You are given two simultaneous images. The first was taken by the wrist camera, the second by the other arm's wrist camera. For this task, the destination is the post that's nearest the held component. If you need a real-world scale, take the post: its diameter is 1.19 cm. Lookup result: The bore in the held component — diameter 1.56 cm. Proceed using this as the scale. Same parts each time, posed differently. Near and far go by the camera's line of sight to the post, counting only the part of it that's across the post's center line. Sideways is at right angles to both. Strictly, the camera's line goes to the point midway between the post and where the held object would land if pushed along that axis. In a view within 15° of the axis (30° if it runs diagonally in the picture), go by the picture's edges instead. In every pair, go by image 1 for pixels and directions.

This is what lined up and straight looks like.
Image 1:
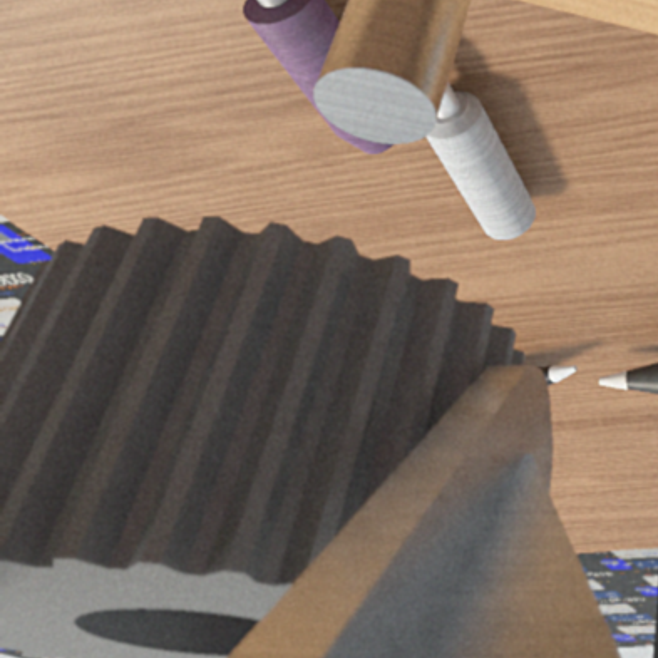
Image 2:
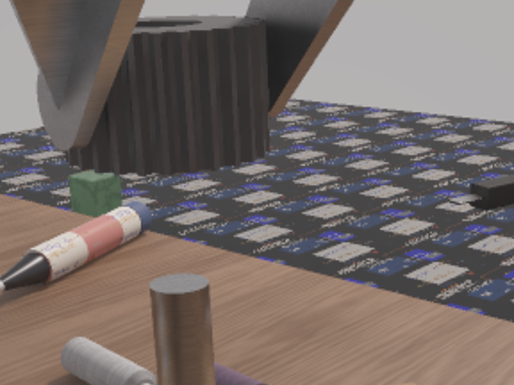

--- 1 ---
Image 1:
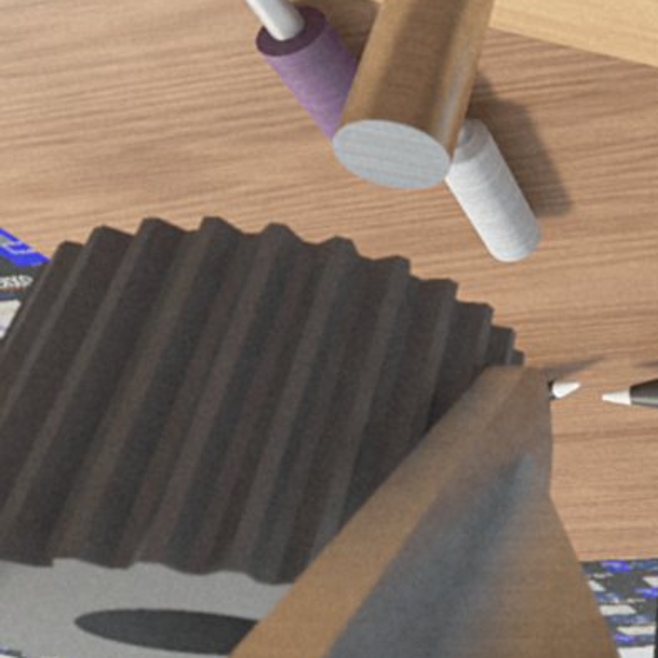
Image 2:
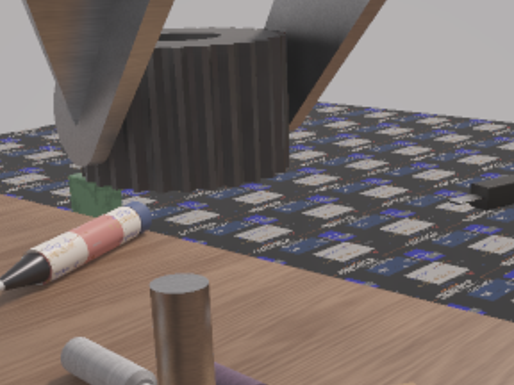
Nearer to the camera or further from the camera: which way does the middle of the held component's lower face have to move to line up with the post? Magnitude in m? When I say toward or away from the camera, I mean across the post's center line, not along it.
0.0047 m further
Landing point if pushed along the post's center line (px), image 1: (370, 123)

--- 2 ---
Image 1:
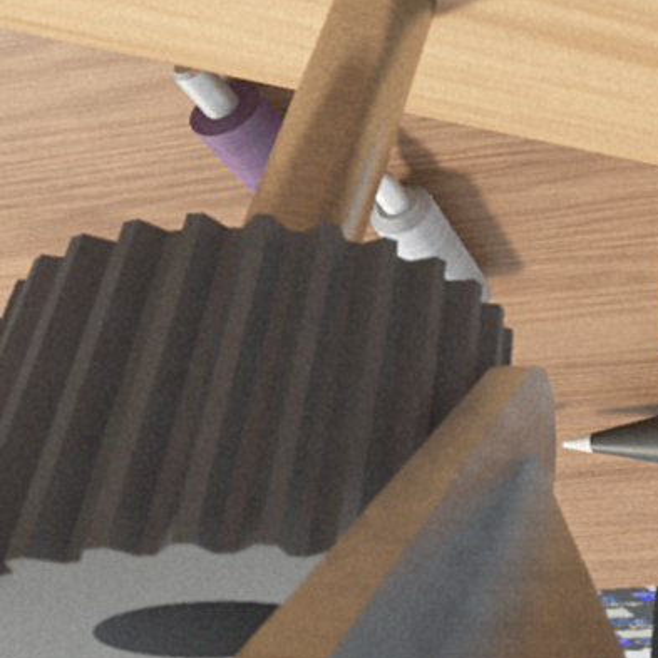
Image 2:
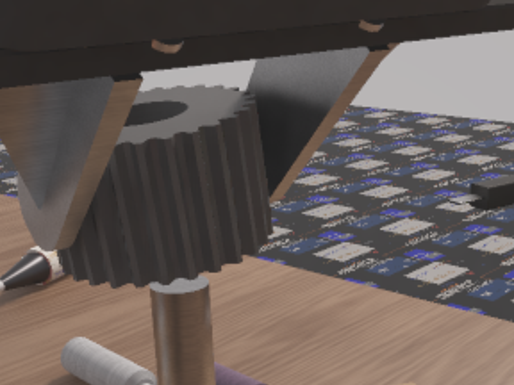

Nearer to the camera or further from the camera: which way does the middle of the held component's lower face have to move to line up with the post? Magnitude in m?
0.0160 m further
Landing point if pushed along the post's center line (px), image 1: (327, 212)
